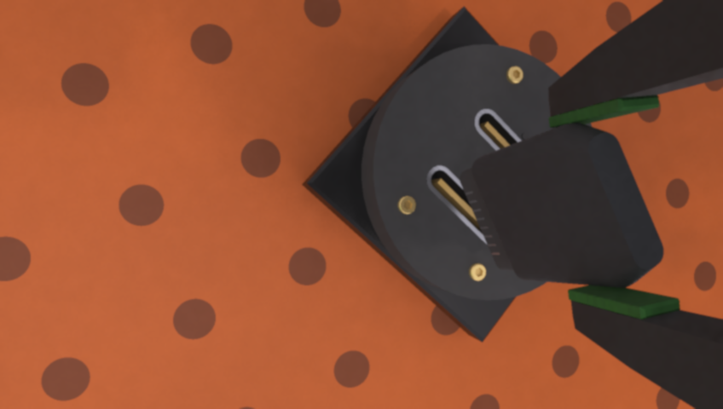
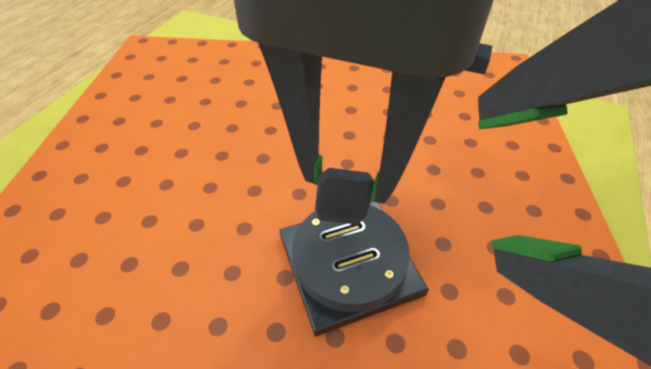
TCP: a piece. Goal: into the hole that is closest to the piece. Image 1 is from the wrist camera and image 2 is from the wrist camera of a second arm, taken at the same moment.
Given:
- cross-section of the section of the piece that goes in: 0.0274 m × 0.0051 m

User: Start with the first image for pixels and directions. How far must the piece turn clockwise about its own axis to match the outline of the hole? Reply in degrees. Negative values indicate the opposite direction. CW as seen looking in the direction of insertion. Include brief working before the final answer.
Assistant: Across its tip, its midline runs from [464, 171] to [506, 268]
Matched to the hole, that would run from [448, 184] to [522, 253]
So it's rolled about 25° clockwise
=> -25
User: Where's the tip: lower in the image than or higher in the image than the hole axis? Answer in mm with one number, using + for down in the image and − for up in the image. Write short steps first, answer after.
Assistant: Tip at [485, 219], hole at [467, 207]
Gap along the axis ≈ 9.9 mm
Pushed straight in, it lands at [466, 218]
Its miss has a component of 11.5 px down in the image
Scale that way ≈ 3.65 px/mm
Offset = 11.5 / 3.65 = 3.2 mm
=> 3.2
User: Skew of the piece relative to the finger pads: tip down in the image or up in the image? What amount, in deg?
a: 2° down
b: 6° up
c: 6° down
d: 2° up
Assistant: c
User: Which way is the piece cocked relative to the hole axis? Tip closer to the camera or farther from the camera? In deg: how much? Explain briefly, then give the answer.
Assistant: Tip at [485, 219]
30 mm back along its center line: [568, 208]
If it were straight, that would be at [568, 224]
The difference has a component of 0.6 px farther from the camera
At about 4.37 px/mm, that's 0.6 / 4.37 = 0.1 mm
Its rear end leans asin(0.1 / 30) = 0° that way
=> 0°
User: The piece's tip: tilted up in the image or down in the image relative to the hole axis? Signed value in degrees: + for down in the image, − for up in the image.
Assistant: 6
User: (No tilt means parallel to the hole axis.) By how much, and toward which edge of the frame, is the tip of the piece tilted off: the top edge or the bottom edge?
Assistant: 6° toward the bottom edge
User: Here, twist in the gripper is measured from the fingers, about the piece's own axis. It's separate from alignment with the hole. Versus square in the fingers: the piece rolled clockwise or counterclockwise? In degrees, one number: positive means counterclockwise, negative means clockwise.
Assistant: 16
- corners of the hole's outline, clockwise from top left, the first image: [439, 166], [506, 232], [494, 246], [427, 181]
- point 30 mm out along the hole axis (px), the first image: [537, 207]
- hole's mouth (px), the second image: [342, 230]
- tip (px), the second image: [338, 219]
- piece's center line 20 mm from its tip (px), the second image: [342, 200]
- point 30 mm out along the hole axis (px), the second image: [344, 201]
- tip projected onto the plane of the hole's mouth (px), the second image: [338, 228]
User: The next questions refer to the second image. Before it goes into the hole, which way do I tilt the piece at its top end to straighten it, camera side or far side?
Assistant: Far side
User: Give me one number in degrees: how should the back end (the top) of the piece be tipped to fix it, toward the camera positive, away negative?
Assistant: -3°
